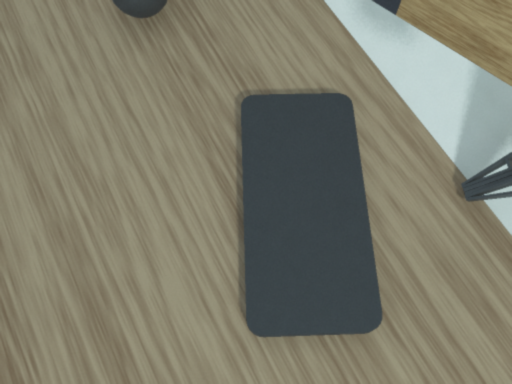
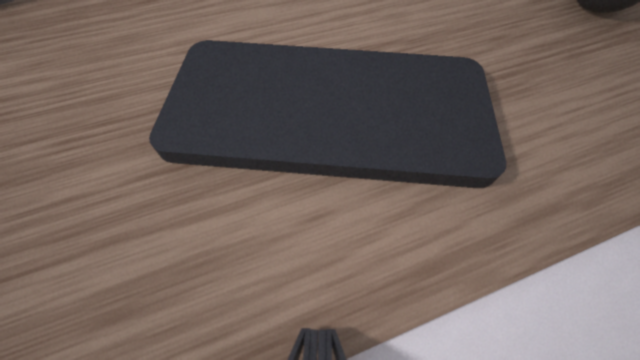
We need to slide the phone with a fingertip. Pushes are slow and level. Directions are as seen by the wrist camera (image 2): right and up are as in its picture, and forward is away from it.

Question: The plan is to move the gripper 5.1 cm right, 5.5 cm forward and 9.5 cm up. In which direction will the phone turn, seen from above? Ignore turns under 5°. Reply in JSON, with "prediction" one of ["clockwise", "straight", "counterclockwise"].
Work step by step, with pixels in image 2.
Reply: The push goes from [318, 334] to [420, 91].
In image 2, it goes mostly up.
The center of mass is at [328, 106].
The push's line passes right of the center of mass.
Pushing up, right of the center of mass, turns it counterclockwise.
Answer: {"prediction": "counterclockwise"}
